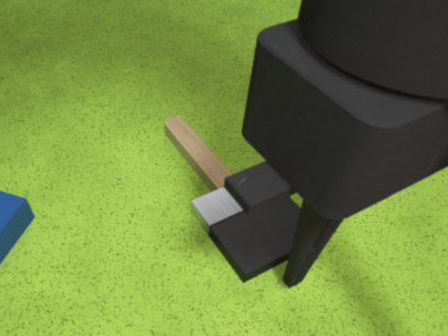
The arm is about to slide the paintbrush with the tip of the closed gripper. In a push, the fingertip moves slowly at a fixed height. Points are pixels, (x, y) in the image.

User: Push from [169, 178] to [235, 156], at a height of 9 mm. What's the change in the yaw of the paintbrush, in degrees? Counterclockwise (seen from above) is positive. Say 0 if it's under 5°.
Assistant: -27
